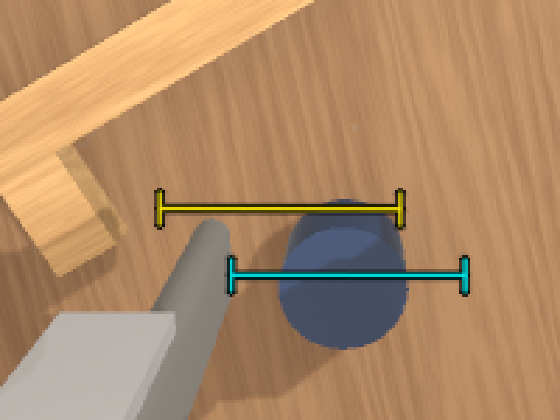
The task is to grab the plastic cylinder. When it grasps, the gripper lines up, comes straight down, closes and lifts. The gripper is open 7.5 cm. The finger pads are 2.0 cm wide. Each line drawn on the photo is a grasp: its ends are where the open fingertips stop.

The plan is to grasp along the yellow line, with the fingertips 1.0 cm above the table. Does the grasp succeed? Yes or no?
No
